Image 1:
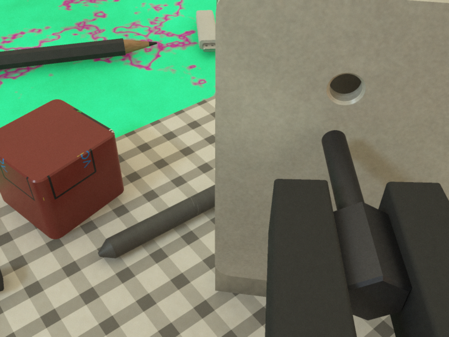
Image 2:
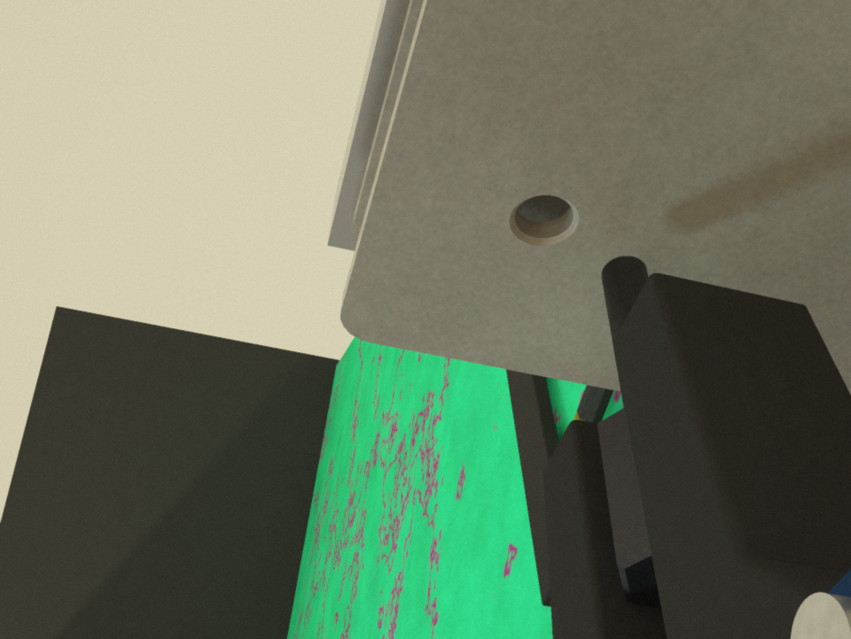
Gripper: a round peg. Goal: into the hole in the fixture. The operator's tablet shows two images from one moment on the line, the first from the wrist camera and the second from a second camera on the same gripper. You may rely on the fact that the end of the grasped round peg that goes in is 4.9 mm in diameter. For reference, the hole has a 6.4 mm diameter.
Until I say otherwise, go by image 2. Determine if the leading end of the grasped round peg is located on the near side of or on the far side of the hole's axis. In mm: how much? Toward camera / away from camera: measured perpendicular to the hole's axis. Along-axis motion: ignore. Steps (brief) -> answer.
Image 2: leading end at [624, 273], hole at [544, 220]
Image 1: leading end at [333, 139], hole at [345, 89]
Let g be the gap along the axis, d the offset away from image 2's camera, and s the offset to the right in image 2
s ≈ 8.0 mm
In image 2 it looks 6.2 mm out along the axis: 0.68 g + 0.73 d - 0.04 s = 6.2
In image 1 it looks -3.2 mm across the axis (right is positive): -0.98 d + 0.2 s = -3.2
Solving: g = 4.3 mm, d = 4.9 mm
Final answer: 4.9 mm to the far side

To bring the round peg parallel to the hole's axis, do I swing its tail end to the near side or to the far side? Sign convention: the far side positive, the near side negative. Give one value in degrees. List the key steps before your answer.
If it were straight, the round peg would be seen about 46° from end-on
It's seen about 40° from end-on
Its tail end leans 46 - 40 = 6° to the near side, so its leading end points to the far side
Final answer: 6
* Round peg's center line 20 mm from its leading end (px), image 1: [351, 211]
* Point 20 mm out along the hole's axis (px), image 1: [351, 155]
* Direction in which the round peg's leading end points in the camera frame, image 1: [0.01, -0.66, 0.75]
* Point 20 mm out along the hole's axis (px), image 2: [552, 364]
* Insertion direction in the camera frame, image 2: [0.05, -0.75, 0.66]
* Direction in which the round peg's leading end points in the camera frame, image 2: [0.04, -0.66, 0.75]
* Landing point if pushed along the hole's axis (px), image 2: [620, 244]
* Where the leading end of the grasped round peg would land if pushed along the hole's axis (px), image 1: [333, 126]

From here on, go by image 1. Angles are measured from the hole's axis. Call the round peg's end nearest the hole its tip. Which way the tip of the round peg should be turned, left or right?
It should be turned to the right.

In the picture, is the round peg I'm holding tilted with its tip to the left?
Yes
